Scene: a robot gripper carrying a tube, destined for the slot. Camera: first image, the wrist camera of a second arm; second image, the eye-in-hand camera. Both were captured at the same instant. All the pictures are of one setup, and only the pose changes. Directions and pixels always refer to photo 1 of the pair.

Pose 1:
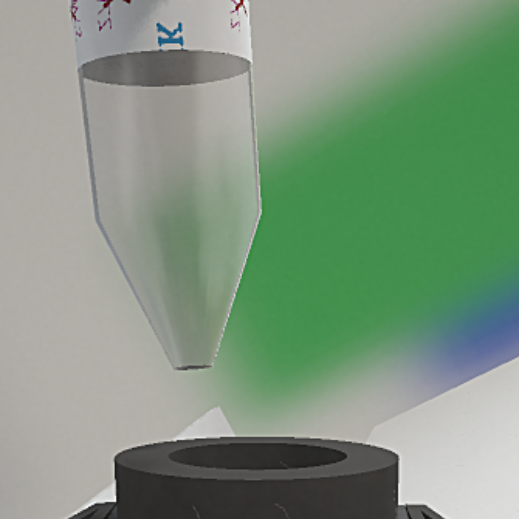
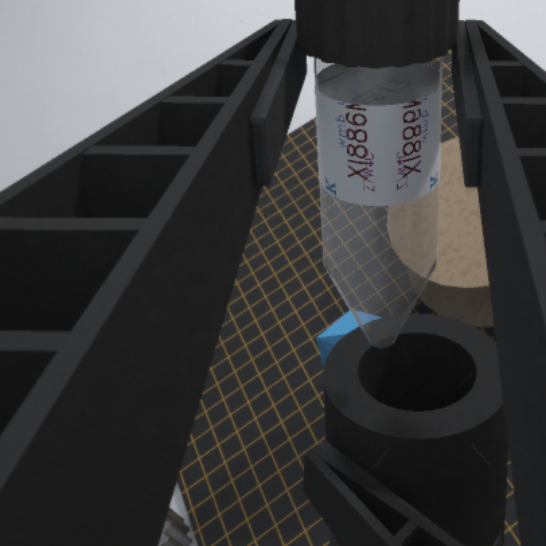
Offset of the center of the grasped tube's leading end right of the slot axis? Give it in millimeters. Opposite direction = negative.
-8.0

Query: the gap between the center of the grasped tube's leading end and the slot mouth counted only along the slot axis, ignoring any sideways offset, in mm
10.7 mm

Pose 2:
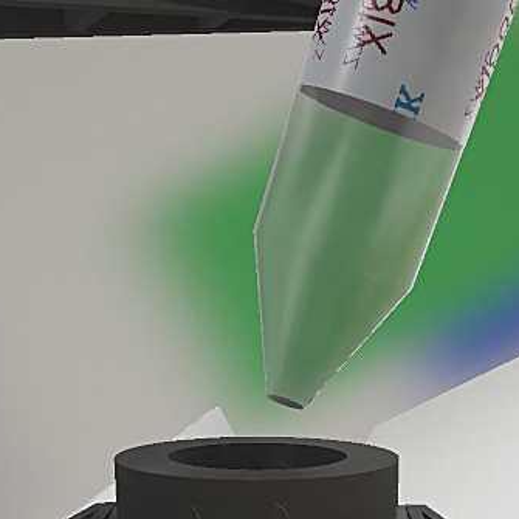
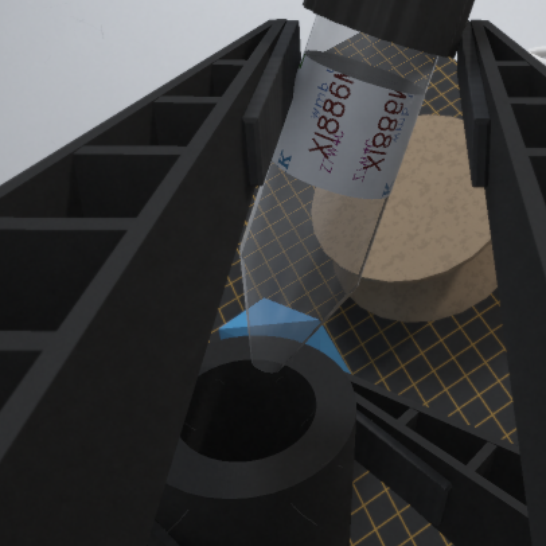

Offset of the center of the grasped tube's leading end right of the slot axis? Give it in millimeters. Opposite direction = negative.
3.5

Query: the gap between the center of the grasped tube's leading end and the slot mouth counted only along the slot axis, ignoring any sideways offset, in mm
6.8 mm
